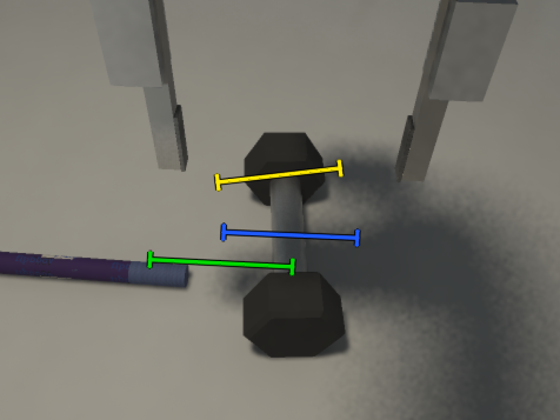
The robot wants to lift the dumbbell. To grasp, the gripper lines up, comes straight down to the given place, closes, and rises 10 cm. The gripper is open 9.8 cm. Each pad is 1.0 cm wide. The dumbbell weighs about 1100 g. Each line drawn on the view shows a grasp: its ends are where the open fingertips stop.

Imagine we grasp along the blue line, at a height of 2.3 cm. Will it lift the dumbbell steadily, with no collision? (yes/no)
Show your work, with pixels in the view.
Open fingertips: (223, 232) and (357, 237)
Way in: clear.
The fingers overlap it by 1.7 cm from their tips.
Width at the pads: 2.4 cm
Once gripped, the pads press on it head-on.
Weight: about 1100 g
Center of mass: (288, 234), 0.4 cm horizontally from the middle of where it's gripped
The pads can hold that.
Answer: yes
